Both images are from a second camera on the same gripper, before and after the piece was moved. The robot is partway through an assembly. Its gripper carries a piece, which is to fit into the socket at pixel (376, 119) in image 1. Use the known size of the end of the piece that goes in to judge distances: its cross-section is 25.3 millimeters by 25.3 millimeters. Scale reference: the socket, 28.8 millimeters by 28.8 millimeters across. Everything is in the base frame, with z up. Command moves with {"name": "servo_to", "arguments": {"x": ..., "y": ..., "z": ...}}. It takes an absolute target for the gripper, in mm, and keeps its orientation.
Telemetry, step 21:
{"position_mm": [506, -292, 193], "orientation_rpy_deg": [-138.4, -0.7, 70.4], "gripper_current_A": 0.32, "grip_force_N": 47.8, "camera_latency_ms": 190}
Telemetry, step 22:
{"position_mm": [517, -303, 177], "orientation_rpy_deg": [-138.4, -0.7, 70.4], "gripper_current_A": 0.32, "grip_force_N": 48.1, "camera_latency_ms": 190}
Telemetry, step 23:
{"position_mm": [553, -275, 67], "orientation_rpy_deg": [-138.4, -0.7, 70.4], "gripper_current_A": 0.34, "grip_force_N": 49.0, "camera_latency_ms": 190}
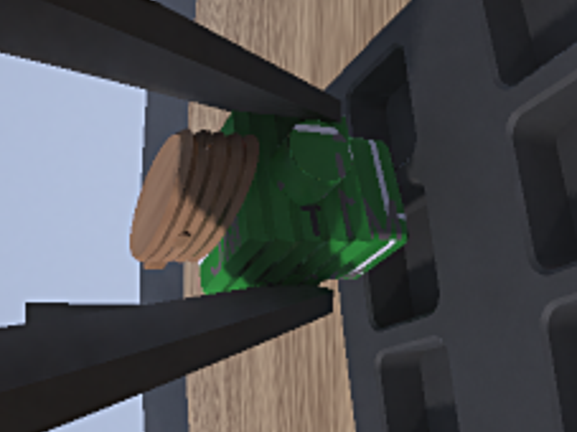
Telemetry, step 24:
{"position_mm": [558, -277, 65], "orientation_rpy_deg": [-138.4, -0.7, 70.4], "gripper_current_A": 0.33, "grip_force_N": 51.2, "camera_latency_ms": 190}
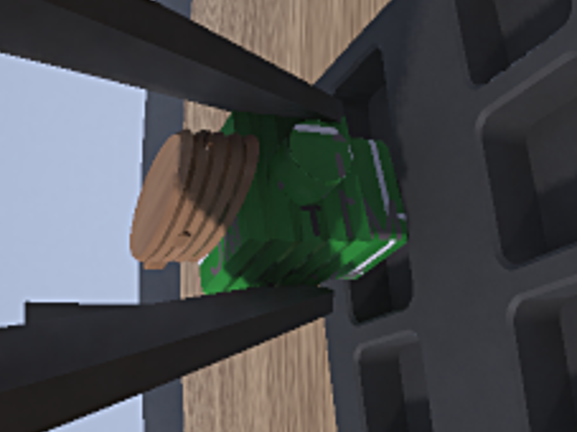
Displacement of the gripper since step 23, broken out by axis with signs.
[5, -2, -2]
